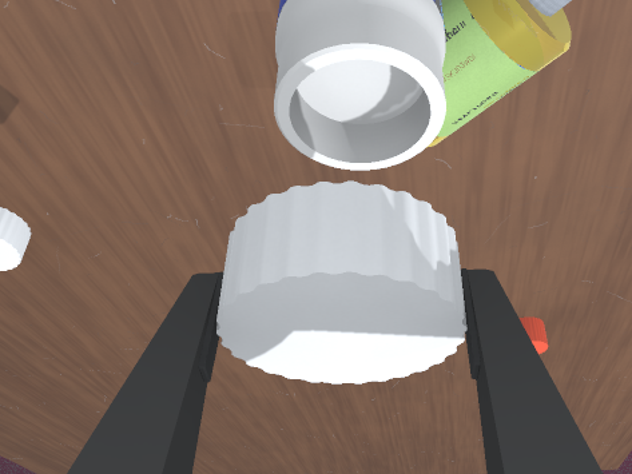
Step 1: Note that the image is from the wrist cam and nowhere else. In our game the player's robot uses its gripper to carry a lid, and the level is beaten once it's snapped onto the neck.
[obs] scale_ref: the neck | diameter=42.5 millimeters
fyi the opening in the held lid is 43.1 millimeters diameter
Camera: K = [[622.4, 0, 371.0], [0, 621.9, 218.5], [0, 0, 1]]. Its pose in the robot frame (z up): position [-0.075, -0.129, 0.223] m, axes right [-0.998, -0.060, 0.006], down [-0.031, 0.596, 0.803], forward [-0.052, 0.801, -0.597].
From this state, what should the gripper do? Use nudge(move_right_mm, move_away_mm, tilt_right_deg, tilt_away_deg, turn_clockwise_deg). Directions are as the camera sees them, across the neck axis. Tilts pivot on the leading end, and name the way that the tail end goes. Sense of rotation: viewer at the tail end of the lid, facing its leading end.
nudge(3.2, -0.6, 0, 0, 0)
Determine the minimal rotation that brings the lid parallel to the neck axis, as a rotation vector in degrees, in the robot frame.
[0, 0, 0]
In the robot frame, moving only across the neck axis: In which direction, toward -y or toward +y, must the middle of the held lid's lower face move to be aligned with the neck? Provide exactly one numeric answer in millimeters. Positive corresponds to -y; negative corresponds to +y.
1
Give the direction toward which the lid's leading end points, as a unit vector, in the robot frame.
[0.00, 0.00, -1.00]
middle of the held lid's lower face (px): (343, 253)
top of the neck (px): (360, 116)
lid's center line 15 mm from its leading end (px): (342, 318)
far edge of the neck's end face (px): (358, 170)
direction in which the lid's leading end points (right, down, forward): [-0.01, -0.80, 0.59]
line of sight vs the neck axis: 44°
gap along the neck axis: 40 mm
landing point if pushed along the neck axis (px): (347, 117)
